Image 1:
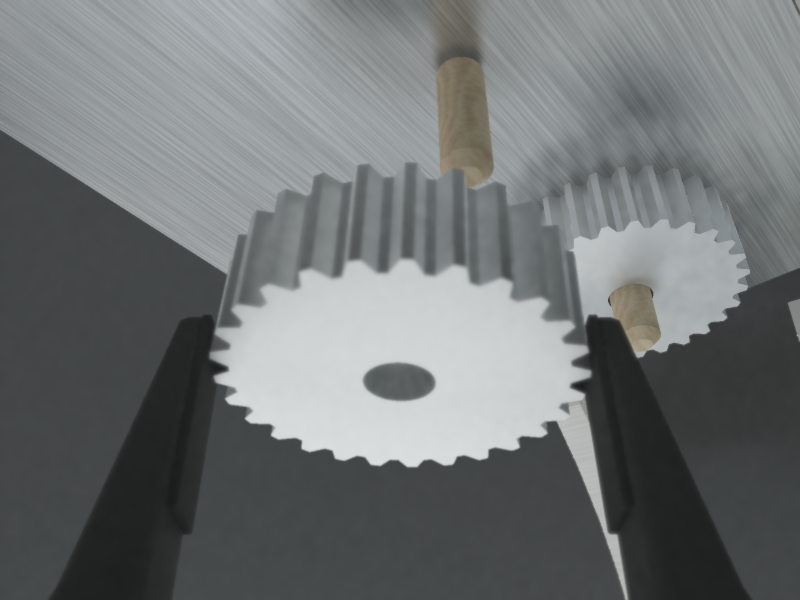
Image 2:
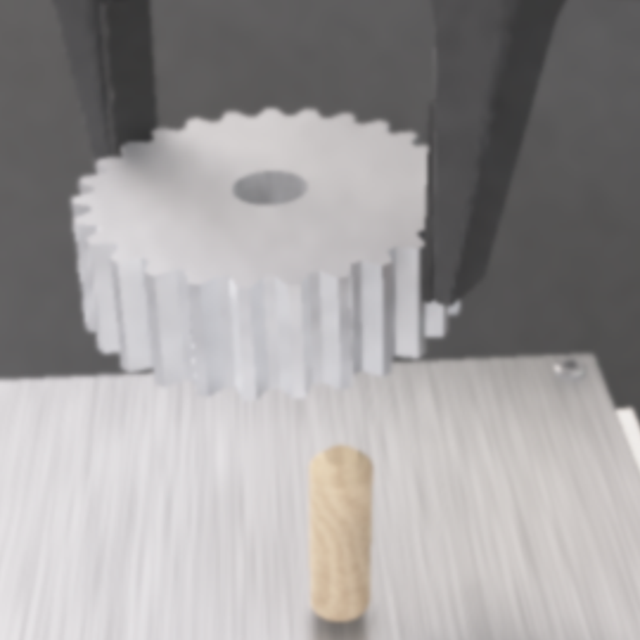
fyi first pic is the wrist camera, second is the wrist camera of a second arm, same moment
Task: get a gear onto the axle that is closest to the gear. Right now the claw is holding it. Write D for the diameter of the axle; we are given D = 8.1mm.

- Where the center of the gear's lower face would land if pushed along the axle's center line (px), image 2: [277, 430]
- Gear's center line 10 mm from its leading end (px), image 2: [271, 218]
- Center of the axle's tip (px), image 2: [341, 455]
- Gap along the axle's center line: 21 mm
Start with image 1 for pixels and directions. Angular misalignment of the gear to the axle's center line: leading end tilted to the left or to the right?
Right
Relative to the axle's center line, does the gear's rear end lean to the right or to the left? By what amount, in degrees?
Left, 2.0 degrees
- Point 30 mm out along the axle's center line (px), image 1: [480, 341]
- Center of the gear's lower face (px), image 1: [403, 291]
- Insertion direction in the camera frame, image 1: [0.00, -0.79, 0.61]
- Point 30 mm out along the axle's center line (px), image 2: [342, 252]
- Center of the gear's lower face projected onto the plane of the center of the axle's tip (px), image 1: [402, 180]
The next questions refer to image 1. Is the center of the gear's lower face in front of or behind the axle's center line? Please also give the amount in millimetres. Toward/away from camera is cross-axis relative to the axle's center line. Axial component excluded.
0 mm
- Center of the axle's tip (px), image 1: [467, 176]
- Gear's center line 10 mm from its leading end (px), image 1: [400, 353]
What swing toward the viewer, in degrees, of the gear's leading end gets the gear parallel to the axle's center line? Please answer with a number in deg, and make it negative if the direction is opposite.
0.2
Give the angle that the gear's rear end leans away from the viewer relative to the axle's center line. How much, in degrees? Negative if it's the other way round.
-0.2
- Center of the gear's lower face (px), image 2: [275, 290]
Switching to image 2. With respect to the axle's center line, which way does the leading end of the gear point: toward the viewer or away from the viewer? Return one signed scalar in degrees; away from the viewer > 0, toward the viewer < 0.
-1.3
